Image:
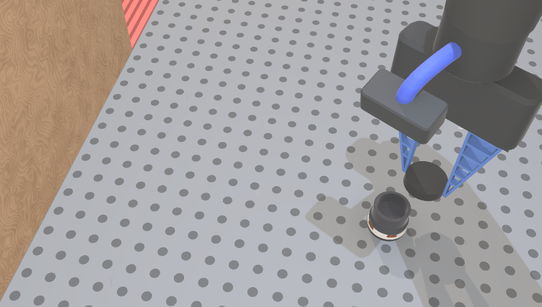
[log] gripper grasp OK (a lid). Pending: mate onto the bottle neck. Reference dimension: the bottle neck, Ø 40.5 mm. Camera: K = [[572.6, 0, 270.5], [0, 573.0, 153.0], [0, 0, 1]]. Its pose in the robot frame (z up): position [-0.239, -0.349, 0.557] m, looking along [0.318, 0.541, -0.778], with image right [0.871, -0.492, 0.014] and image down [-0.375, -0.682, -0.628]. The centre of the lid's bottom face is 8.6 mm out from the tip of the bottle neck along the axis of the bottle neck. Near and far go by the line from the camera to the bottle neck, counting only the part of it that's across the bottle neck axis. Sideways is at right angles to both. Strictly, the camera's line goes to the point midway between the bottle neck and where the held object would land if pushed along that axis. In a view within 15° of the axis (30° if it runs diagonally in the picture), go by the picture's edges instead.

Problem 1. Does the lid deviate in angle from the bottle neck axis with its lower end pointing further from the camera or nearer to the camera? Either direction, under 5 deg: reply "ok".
ok

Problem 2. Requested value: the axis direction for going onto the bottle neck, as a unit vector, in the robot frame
[0.00, 0.00, -1.00]

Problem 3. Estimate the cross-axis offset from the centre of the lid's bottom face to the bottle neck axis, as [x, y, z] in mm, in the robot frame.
[-43.4, -2.3, 0.0]

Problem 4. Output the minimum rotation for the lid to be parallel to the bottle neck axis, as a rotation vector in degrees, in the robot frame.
[0, -2, 0]

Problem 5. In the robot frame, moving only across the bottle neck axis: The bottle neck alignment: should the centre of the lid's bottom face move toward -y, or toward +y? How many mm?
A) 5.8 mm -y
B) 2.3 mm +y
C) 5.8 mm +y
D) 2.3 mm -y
D

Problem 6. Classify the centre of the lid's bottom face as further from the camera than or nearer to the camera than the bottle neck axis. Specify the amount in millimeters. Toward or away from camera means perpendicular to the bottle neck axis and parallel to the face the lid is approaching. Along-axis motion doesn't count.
Further, 36.1 mm
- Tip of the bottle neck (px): [392, 205]
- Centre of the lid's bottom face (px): [424, 184]
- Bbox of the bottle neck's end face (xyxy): [374, 191, 410, 220]
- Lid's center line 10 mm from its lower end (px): [426, 178]
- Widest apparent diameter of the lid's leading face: 43 px
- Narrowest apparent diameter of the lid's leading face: 32 px
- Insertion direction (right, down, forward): [-0.01, 0.63, 0.78]
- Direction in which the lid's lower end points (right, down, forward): [-0.05, 0.64, 0.77]
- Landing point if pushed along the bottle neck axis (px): [422, 188]
